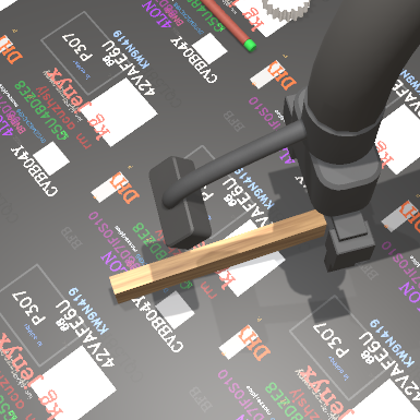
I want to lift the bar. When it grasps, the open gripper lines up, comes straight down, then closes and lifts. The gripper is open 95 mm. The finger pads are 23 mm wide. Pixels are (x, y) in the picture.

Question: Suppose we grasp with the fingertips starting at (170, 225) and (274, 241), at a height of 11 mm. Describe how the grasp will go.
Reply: A finger hits the bar on the way in.
